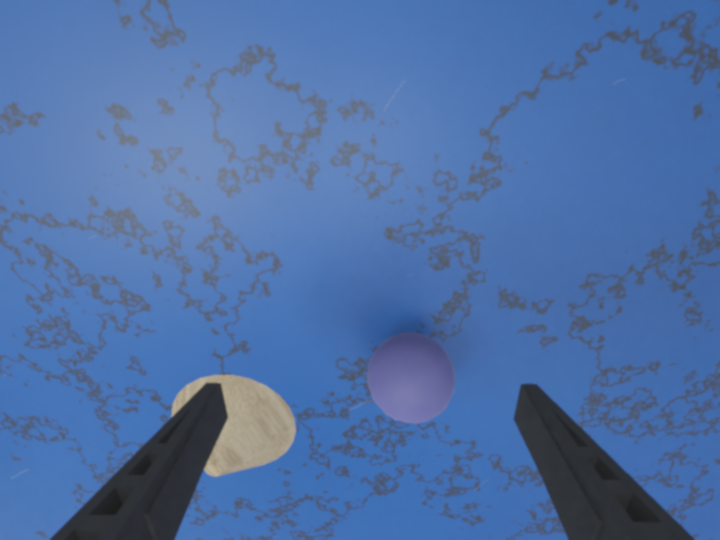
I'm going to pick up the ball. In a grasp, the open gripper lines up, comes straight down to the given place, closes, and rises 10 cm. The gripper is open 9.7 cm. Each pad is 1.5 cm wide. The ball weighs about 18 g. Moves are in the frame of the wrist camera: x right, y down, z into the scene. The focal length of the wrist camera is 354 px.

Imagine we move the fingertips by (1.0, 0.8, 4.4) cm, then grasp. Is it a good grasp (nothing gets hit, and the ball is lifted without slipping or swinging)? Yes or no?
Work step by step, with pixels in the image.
Open fingertips: (282, 383) and (494, 383)
Their height above the table: 1.9 cm
Way in: clear.
The fingers overlap it by 2.0 cm from their tips.
Width at the pads: 3.7 cm
Once gripped, the pads press on it head-on.
Weight: about 18 g
Center of mass: (410, 376), 0.4 cm horizontally from the middle of where it's gripped
The pads can hold that.
Answer: Yes

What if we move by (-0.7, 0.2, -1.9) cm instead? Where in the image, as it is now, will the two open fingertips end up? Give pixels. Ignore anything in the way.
(175, 431) and (523, 433)

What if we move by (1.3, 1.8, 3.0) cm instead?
(283, 416) and (516, 417)

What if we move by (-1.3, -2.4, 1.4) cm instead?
(204, 323) and (463, 323)

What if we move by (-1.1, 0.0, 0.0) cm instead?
(193, 400) and (484, 401)

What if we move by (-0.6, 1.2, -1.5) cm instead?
(184, 460) and (519, 463)

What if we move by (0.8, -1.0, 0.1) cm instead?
(248, 370) and (537, 371)

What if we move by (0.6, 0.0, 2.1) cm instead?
(259, 380) and (507, 381)
